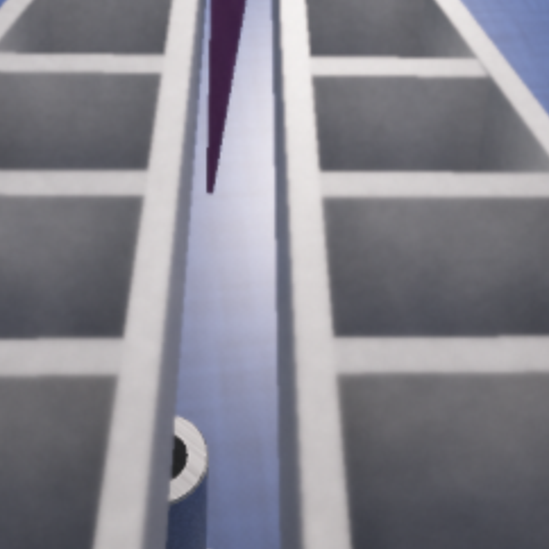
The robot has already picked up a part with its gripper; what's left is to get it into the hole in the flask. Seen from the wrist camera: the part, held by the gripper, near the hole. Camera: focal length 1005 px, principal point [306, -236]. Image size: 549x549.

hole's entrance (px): [162, 457]
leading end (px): [209, 191]
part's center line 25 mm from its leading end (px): [227, 12]
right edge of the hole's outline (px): [187, 455]
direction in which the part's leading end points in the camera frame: [-0.10, 0.98, 0.16]
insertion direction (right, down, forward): [-0.05, 0.93, 0.38]
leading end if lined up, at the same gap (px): [161, 178]
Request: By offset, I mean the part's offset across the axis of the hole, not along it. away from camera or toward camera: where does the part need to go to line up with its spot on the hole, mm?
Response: away from camera, 2.7 mm
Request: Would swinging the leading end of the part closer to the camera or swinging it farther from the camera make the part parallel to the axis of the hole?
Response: farther
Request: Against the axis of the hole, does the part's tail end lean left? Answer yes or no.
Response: no
